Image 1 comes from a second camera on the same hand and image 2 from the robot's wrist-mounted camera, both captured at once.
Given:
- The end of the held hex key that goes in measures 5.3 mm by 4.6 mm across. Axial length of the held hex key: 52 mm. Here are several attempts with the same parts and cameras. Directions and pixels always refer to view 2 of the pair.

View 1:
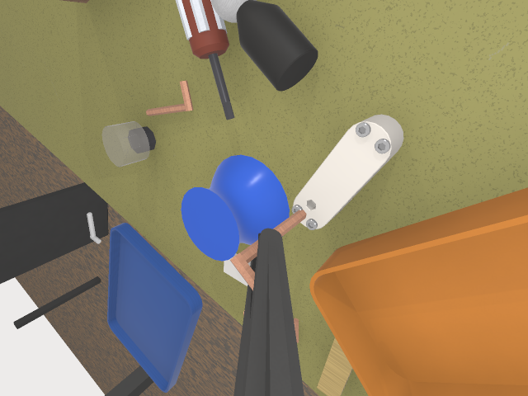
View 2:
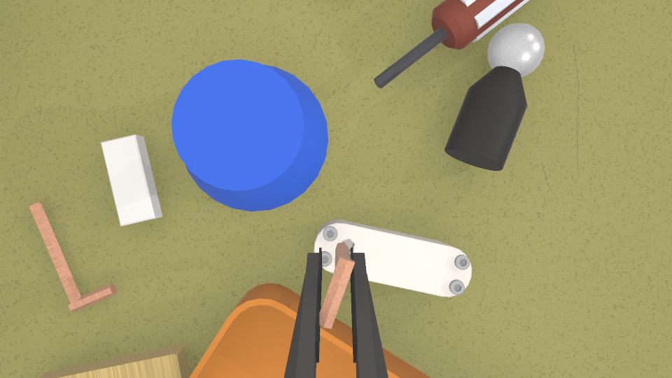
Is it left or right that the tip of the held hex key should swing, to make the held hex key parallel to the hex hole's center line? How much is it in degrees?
1.9 degrees left

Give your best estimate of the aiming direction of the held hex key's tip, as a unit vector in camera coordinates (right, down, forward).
[0.00, 0.03, 1.00]

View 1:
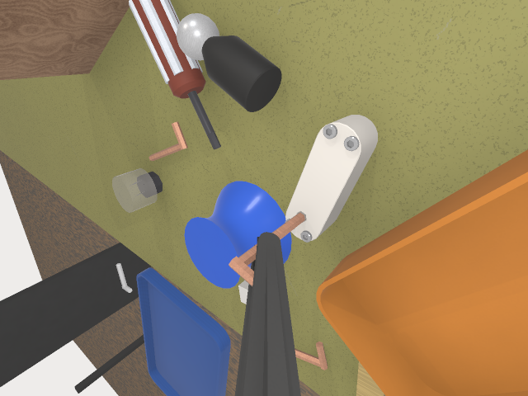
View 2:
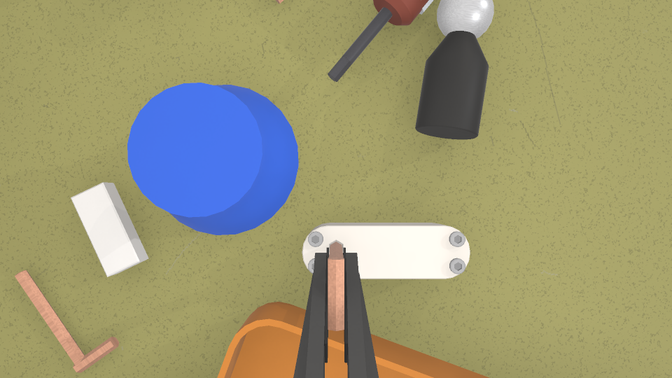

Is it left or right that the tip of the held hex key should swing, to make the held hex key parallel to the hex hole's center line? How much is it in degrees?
0.0 degrees

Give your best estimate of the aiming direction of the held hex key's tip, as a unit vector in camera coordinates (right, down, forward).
[0.00, 0.03, 1.00]
